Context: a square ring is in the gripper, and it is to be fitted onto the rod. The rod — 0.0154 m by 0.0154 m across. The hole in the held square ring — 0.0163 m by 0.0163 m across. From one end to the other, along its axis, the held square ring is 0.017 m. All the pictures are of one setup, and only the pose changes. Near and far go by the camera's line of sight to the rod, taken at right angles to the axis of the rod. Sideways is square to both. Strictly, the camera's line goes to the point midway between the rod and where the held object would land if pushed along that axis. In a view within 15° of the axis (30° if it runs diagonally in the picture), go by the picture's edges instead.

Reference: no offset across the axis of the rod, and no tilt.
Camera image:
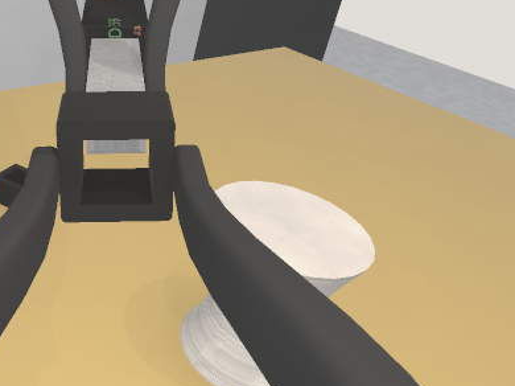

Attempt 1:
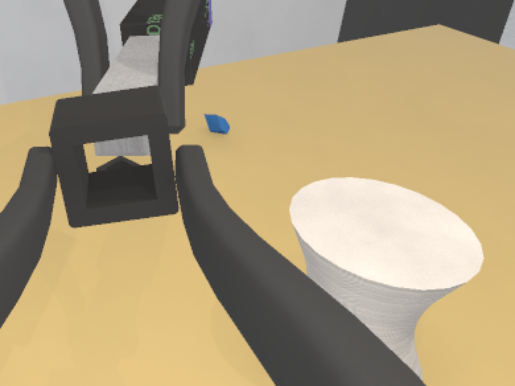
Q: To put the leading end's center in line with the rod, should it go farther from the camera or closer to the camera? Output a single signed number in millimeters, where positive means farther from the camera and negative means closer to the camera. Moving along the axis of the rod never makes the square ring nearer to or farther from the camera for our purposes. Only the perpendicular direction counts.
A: -0.2

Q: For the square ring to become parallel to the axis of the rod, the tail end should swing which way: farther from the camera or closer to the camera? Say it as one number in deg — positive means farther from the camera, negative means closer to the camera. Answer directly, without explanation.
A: 7

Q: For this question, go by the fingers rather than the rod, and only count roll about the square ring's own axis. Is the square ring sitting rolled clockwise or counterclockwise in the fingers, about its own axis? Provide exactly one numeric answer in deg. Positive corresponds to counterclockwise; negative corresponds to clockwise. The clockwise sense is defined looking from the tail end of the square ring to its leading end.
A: 8
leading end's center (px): (115, 139)
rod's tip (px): (118, 132)
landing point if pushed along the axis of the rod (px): (118, 133)
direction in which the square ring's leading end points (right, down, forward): [-0.03, -0.42, 0.91]

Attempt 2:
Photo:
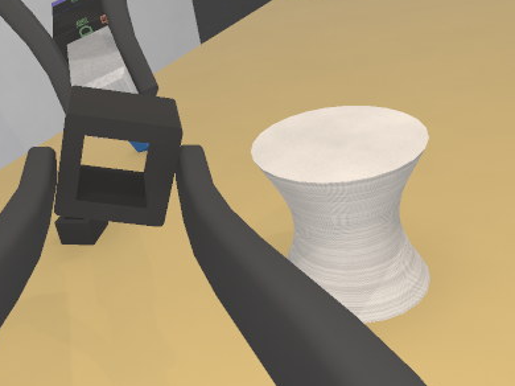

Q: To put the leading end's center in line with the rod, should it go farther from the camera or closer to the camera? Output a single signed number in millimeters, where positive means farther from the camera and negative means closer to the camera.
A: -4.1

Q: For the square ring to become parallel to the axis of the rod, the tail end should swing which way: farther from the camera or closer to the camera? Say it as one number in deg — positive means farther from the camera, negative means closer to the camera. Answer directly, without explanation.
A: -3

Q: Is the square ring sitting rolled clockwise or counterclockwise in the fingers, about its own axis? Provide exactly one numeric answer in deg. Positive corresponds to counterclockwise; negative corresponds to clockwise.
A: -9
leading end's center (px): (116, 139)
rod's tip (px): (111, 105)
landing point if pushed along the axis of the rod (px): (111, 121)
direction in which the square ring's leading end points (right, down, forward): [-0.03, -0.42, 0.91]
